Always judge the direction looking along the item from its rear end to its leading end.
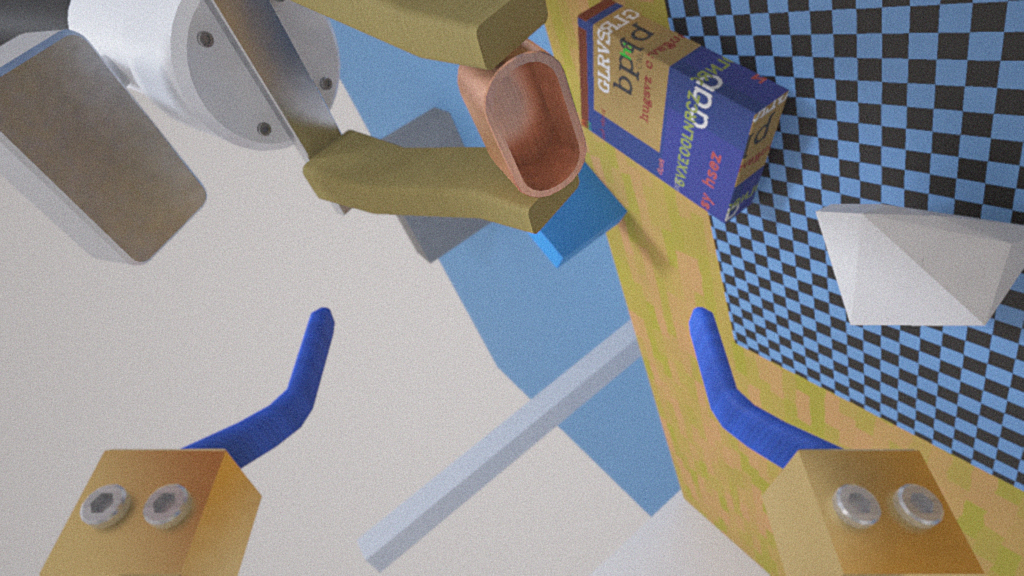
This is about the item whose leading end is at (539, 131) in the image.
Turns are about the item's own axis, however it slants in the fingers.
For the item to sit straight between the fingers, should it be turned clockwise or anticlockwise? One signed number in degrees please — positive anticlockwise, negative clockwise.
7
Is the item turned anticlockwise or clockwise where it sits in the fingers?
Clockwise
